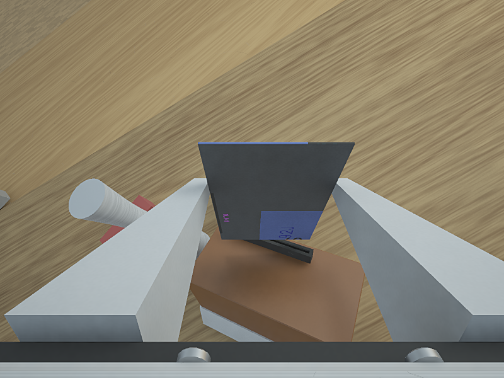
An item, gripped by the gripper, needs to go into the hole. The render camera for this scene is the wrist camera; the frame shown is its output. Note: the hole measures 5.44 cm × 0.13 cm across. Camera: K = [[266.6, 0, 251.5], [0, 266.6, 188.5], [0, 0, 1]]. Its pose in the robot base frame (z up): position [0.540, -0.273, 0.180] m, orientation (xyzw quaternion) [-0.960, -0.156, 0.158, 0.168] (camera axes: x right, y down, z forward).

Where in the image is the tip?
(265, 239)
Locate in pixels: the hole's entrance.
(267, 238)
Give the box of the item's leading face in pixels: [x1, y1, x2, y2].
[223, 238, 307, 239]
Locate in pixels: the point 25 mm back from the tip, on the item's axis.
(267, 221)
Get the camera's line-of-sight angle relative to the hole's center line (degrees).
33
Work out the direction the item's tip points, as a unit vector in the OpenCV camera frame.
[0.00, 0.54, 0.84]
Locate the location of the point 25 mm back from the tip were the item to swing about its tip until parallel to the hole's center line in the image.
(262, 214)
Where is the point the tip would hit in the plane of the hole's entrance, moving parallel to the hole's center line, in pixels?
(266, 245)
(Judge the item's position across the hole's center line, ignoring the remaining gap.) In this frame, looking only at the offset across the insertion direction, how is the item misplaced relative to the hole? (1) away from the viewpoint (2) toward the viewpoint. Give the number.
2
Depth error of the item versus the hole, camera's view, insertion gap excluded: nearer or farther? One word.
nearer
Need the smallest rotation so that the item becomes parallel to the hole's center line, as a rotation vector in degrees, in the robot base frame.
[-7, -9, 4]
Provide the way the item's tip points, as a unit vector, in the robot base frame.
[-0.17, -0.25, -0.95]
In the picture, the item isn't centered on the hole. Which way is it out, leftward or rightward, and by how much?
Leftward, 1.4 mm
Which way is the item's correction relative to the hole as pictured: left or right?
Right
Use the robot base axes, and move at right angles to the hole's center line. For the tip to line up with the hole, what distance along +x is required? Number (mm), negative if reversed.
-1.2
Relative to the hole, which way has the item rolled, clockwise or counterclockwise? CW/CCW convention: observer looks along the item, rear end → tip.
Counterclockwise
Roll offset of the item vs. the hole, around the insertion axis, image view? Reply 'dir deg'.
ccw 25
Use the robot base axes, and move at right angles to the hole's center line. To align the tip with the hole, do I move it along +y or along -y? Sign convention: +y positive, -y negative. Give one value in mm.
4.9
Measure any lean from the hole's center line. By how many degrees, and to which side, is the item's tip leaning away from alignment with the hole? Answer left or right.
5 degrees, left
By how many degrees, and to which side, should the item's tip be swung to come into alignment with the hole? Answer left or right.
5 degrees, right
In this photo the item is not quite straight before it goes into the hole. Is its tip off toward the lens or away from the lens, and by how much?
Away from the lens, 11°
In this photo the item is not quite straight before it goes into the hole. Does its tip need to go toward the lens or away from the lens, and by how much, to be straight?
Toward the lens, 11°
